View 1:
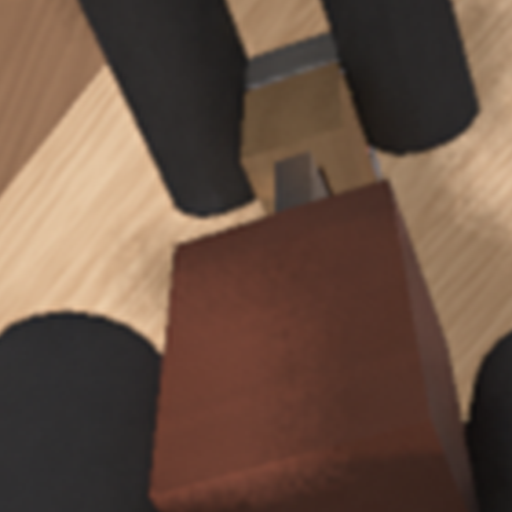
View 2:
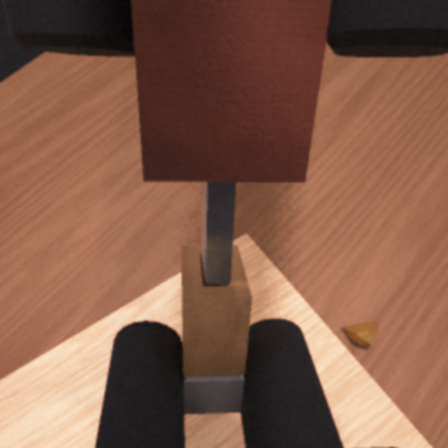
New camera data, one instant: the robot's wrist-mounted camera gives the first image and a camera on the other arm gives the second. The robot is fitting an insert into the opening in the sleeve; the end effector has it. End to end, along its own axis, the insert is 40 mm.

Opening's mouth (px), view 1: (322, 221)
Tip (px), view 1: (311, 200)
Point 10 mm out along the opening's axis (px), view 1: (326, 277)
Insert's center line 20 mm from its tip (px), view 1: (321, 340)
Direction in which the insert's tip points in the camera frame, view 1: [-0.08, -0.68, 0.72]
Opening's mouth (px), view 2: (212, 268)
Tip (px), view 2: (214, 269)
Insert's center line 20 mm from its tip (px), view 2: (219, 118)
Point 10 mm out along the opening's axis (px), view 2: (214, 206)
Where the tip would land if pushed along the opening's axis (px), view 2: (214, 279)
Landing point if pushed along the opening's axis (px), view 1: (311, 192)
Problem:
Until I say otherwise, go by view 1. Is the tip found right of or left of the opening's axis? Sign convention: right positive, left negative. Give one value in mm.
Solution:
-1
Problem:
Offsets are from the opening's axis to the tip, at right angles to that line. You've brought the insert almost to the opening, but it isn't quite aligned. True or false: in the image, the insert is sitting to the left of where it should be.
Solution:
True
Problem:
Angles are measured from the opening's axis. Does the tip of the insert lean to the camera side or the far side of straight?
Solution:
It leans to the camera side, by 4°.
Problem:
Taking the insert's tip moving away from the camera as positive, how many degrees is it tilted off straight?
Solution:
-4°
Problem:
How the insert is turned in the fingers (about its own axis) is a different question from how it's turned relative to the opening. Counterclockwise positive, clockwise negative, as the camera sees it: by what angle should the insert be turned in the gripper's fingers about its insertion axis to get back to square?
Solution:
-21°
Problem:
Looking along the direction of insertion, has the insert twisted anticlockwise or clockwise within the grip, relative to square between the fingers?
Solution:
anticlockwise
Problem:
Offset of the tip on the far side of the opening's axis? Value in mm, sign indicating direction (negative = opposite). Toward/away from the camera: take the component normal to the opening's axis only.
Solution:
-3
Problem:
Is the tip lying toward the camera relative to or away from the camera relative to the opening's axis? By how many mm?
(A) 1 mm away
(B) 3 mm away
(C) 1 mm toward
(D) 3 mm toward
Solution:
D
